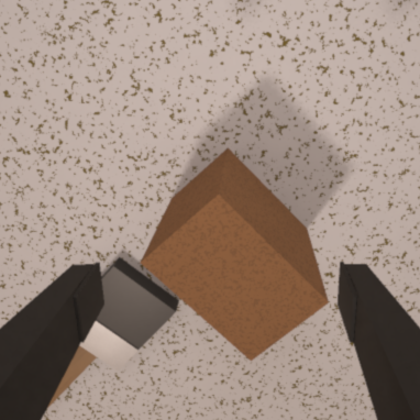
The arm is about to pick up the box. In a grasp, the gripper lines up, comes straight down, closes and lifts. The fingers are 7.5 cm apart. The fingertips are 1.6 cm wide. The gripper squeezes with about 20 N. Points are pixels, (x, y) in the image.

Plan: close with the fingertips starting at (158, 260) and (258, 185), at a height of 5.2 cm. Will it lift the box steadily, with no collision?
Yes
